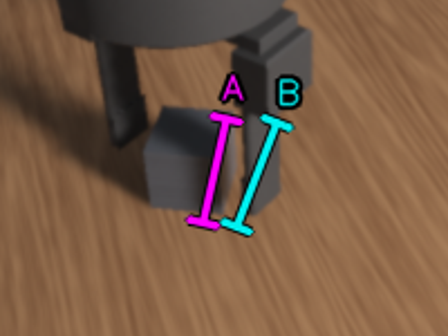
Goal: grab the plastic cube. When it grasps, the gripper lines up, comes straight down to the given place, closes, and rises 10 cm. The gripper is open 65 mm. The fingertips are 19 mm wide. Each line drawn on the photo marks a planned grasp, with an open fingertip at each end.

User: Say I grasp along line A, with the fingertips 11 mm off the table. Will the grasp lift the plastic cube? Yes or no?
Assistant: Yes
